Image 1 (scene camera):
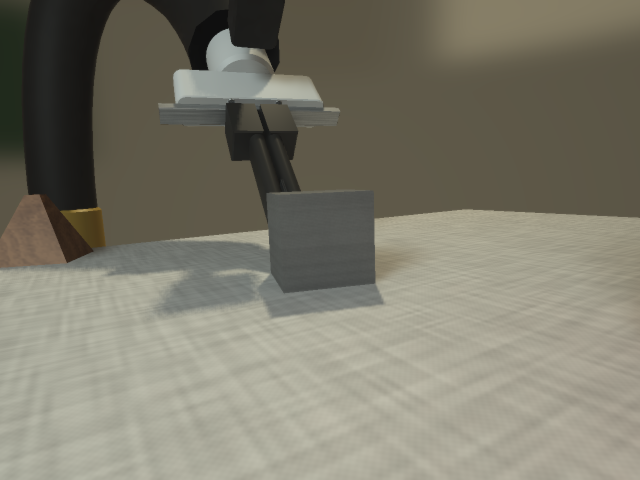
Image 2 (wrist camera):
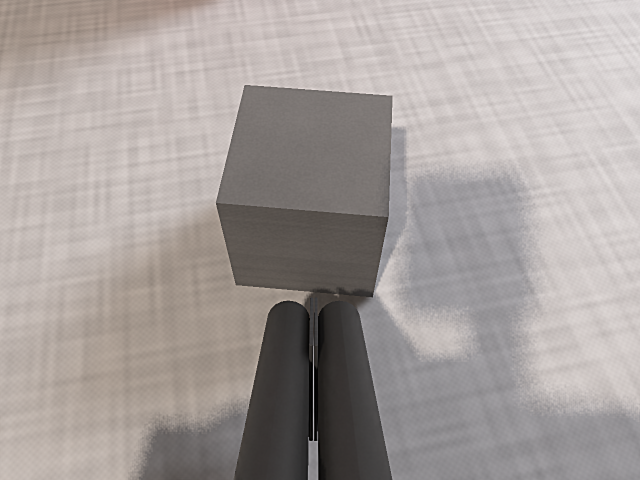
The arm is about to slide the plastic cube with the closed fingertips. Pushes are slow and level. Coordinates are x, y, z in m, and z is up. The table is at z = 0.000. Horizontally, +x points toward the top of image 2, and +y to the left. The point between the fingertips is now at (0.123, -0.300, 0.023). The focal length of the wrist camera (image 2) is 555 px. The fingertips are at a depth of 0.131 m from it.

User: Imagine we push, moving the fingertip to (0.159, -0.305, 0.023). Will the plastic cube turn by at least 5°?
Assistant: Yes
